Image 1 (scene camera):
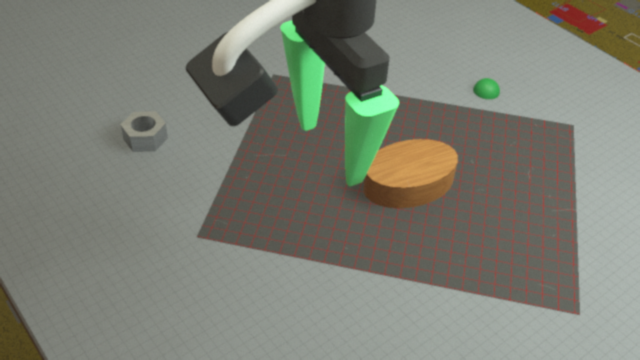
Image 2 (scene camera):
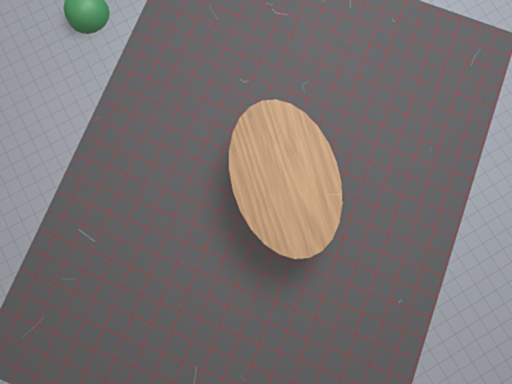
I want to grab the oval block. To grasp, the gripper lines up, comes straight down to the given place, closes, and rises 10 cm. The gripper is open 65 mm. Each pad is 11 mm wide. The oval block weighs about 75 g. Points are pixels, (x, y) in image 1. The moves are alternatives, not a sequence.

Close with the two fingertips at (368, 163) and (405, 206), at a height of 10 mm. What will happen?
It's held firmly, and lifts cleanly.

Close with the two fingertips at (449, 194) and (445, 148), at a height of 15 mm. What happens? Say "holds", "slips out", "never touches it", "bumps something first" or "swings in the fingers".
slips out

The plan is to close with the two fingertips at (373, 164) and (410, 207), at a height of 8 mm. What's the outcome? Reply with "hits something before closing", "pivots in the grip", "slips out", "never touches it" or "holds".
holds
